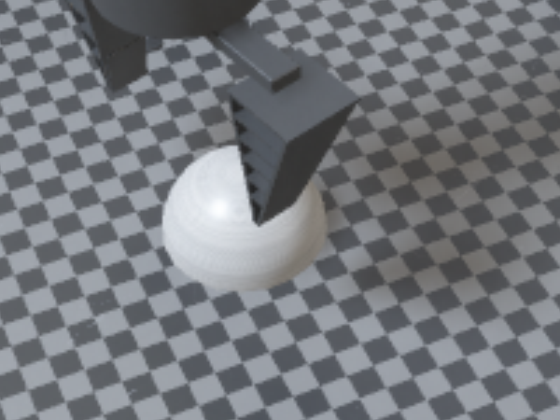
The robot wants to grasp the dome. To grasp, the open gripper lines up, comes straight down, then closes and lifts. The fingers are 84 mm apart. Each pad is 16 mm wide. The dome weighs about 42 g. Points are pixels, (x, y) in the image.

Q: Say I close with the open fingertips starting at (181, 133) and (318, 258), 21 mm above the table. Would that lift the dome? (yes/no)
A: no
